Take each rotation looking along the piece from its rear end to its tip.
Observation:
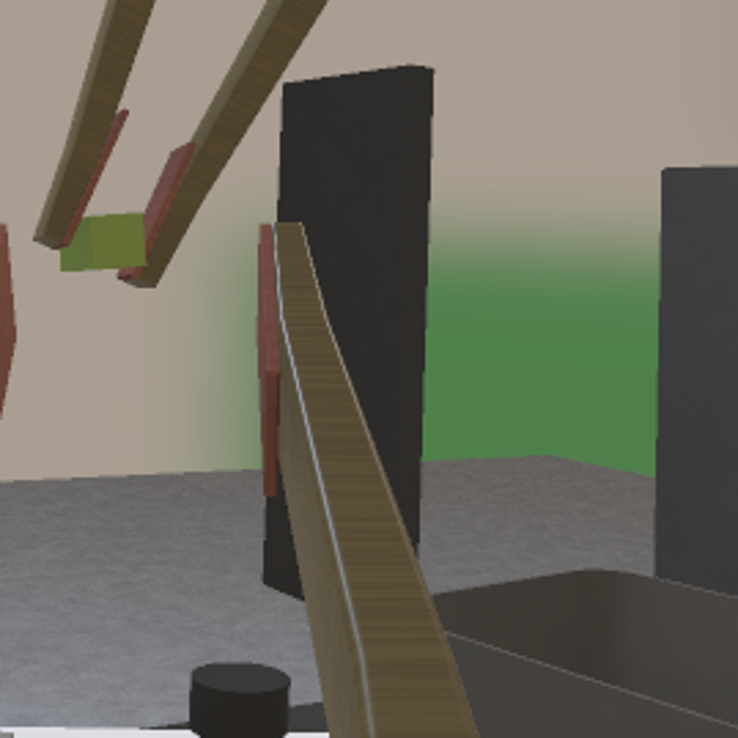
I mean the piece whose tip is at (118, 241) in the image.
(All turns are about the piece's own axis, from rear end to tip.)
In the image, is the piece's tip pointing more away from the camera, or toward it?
toward

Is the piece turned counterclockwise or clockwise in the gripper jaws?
clockwise
